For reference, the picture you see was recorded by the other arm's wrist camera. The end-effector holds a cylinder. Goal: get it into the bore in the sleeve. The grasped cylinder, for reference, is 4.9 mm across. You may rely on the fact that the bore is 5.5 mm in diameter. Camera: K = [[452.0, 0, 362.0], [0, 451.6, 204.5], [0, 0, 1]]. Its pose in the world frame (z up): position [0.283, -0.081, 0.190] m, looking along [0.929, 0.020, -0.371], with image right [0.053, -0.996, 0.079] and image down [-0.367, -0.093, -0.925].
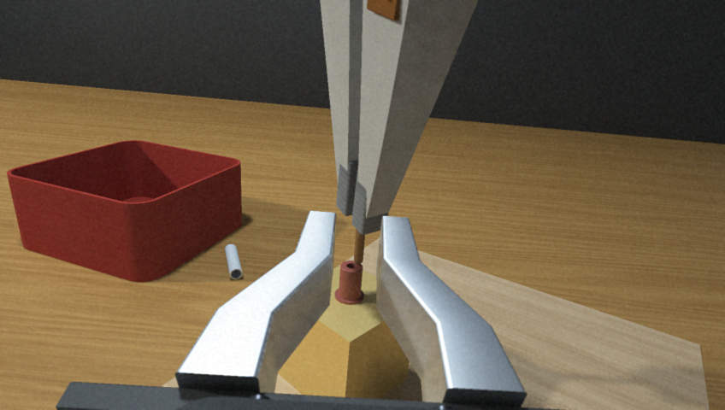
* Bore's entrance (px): [351, 265]
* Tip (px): [358, 263]
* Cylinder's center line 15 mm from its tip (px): [359, 240]
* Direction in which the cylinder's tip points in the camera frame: [-0.06, 0.83, 0.55]
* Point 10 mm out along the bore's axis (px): [353, 248]
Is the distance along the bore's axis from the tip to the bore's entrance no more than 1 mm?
Yes
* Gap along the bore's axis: 1 mm
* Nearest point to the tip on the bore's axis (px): [351, 264]
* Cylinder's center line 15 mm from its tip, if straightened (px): [360, 237]
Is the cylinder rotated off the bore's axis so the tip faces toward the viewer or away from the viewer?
Away
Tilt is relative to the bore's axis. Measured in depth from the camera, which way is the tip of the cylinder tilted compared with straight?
Away from the camera
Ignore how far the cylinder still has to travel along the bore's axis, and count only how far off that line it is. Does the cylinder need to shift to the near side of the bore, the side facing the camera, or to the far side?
near
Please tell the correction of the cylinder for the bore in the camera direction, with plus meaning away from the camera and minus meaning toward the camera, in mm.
-2 mm
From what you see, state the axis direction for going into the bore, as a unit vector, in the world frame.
[0.00, 0.00, -1.00]
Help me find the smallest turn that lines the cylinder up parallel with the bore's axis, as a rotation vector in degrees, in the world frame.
[0, 12, 0]
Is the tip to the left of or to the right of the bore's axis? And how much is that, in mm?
Right, 3 mm
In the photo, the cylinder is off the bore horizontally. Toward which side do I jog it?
The left side
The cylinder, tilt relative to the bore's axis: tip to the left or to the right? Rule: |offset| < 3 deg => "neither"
neither
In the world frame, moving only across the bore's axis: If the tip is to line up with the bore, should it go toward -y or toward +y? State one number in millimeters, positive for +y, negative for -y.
3
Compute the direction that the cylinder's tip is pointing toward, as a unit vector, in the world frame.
[0.20, -0.01, -0.98]
